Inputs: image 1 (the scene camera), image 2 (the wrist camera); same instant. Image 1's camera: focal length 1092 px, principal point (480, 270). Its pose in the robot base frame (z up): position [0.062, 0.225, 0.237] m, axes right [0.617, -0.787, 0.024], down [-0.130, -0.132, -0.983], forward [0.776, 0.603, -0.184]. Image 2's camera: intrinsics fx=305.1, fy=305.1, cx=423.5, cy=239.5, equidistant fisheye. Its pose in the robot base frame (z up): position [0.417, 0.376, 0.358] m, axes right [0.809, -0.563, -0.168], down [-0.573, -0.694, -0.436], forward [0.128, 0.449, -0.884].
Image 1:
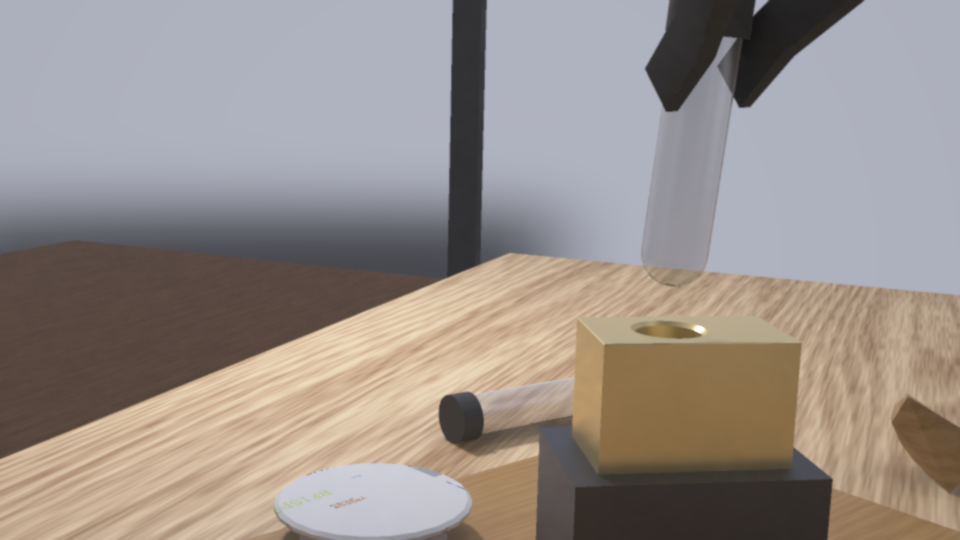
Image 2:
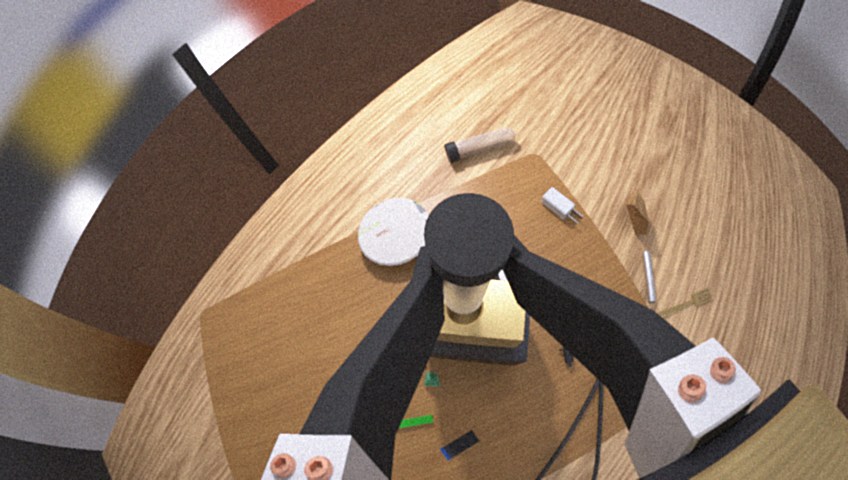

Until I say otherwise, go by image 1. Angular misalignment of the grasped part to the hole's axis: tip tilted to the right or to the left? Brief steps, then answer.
Tip at (669, 285)
50 mm back along its center line: (688, 159)
If it were straight, that would be at (677, 158)
The difference has a component of 11.4 px to the right
At about 2.63 px/mm, that's 11.4 / 2.63 = 4.3 mm
Its top leans asin(4.3 / 50) = 5° that way, so its tip points to the left
So: left
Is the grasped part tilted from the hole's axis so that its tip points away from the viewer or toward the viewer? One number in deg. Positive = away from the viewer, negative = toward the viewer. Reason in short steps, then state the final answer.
If it were straight, the grasped part would be seen about 79° from end-on
It's seen about 78° from end-on
Its top leans 79 - 78 = 1° toward the viewer, so its tip points away from the viewer
So: +1
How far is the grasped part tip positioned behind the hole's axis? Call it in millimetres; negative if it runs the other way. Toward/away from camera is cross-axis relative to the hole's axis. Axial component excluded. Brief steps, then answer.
Image 1: tip at (669, 285), hole at (668, 329)
Image 2: tip at (463, 298), hole at (463, 306)
Let g be the gap along the axis, d the offset away from image 1's camera, and s the offset to the right in image 1
s ≈ -0.5 mm
In image 1 it looks 17.4 mm out along the axis: 0.97 g + 0.23 d = 17.4
In image 2 it looks 6.0 mm out along the axis: 0.24 g + 0.79 d - 0.57 s = 6.0
Solving: g = 17.5 mm, d = 1.9 mm
So: +1.9
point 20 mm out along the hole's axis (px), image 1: (671, 279)
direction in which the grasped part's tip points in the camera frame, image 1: [-0.11, 0.97, 0.22]
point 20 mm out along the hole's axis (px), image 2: (462, 300)
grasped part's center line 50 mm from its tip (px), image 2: (465, 279)
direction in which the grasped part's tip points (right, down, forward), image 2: [0.10, 0.38, 0.92]
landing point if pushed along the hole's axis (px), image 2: (464, 304)
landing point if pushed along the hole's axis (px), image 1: (667, 328)
